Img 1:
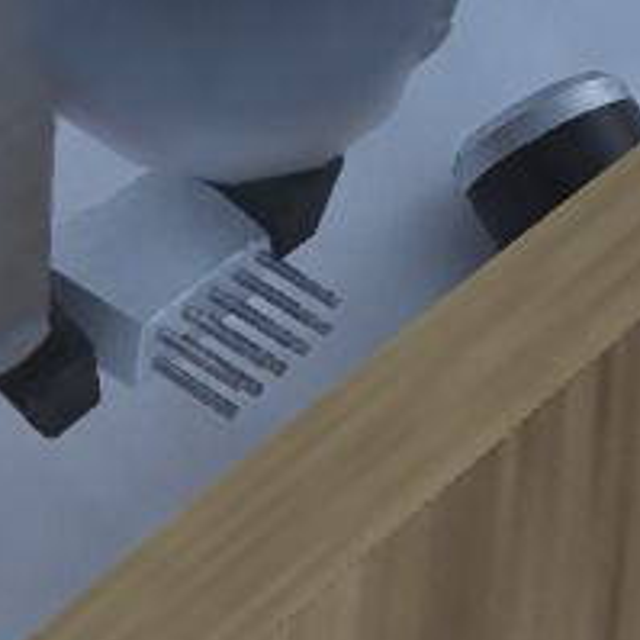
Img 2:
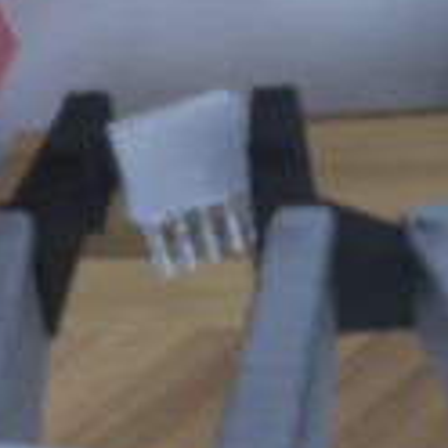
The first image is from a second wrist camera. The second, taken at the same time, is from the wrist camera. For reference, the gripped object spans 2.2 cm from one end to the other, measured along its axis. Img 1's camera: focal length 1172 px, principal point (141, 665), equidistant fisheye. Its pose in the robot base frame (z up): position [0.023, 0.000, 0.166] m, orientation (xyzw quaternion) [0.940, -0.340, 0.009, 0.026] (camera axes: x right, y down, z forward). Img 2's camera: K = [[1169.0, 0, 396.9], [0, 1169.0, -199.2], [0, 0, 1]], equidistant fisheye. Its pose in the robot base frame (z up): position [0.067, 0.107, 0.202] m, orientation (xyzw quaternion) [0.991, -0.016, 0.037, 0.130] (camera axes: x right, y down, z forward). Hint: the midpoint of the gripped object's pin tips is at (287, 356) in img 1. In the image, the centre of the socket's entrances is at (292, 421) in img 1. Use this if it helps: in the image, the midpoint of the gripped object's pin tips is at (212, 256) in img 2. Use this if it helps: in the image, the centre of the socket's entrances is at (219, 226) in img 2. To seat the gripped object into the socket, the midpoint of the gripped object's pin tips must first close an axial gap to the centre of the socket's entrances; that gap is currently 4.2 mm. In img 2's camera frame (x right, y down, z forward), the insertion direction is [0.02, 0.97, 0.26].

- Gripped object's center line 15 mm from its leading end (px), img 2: (182, 156)
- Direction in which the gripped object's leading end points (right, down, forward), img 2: [0.25, 0.97, -0.04]

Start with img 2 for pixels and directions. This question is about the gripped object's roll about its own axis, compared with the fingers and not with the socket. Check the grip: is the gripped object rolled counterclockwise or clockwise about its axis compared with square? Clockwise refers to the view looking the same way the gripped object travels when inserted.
Counterclockwise
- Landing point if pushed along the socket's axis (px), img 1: (319, 395)

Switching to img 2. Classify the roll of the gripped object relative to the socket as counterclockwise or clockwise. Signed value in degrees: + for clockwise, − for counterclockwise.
-24
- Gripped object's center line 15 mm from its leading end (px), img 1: (150, 270)
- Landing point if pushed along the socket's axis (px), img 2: (215, 279)

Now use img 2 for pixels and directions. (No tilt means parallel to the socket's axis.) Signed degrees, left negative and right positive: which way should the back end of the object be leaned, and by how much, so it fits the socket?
+10°

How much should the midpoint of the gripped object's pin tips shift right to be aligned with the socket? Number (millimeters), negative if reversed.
+1.6

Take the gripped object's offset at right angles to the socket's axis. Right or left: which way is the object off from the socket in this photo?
It's off to the left.

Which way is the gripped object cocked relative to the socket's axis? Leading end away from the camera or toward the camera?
Toward

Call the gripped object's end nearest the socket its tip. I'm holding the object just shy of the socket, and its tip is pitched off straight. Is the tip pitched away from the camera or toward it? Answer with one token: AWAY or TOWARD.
TOWARD
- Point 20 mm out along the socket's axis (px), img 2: (206, 113)
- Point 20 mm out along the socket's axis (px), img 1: (158, 264)

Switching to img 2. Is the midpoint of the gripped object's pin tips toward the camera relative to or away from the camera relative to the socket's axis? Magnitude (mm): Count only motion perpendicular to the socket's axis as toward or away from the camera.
13.3 mm toward

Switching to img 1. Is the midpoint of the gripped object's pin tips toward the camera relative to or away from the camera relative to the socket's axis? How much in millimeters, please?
12.9 mm toward

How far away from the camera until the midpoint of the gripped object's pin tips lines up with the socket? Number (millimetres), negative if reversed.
+12.9
